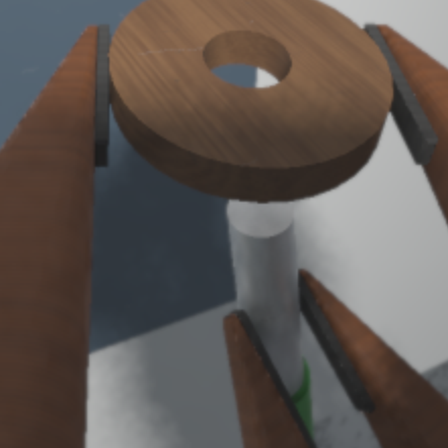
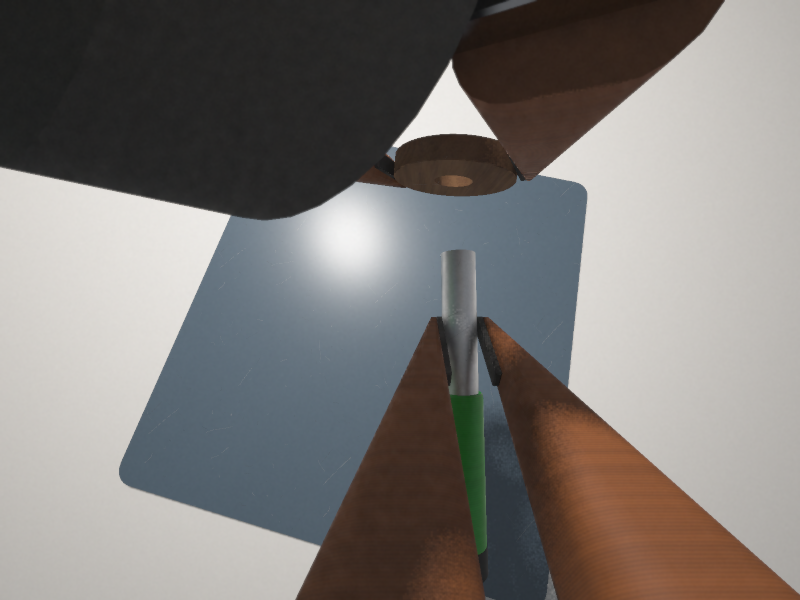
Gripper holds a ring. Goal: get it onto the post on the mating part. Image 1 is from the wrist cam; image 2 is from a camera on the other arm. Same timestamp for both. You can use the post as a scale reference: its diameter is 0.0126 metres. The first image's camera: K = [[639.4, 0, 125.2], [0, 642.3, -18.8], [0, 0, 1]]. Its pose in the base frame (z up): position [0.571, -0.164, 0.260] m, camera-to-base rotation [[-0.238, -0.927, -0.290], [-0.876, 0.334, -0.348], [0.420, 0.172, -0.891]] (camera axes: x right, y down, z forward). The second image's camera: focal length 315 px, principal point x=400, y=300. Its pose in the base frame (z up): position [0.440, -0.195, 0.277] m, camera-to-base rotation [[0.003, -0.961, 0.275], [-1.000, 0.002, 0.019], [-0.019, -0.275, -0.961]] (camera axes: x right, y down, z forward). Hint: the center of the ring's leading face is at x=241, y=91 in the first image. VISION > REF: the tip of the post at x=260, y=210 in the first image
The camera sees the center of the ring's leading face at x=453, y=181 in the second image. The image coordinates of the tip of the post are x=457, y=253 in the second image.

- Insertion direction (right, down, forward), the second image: [0.00, 1.00, -0.10]
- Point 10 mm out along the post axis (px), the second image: x=457, y=227
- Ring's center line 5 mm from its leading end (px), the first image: x=245, y=69
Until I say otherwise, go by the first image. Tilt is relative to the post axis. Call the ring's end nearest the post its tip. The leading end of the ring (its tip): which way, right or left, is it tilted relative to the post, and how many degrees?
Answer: Left, 10°
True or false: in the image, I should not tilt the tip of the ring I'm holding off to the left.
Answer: True
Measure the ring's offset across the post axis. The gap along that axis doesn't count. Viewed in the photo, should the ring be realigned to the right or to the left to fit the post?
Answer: Right
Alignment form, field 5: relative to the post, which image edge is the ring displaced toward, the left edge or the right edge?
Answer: Left edge
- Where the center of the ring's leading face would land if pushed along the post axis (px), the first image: x=253, y=211
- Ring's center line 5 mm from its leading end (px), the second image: x=454, y=167
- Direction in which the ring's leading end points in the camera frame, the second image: [-0.08, 0.99, 0.09]
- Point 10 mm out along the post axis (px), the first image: x=256, y=171
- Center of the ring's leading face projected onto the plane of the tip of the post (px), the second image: x=454, y=254
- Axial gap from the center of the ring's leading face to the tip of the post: 28 mm
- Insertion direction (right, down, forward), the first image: [0.16, 0.88, 0.44]
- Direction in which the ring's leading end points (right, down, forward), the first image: [-0.01, 0.83, 0.56]
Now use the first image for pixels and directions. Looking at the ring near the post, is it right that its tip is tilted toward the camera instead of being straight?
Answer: No
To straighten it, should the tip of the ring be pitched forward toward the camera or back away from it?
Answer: The tip should be pitched forward toward the camera.
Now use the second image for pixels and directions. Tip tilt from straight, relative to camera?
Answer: 10° away from the camera.
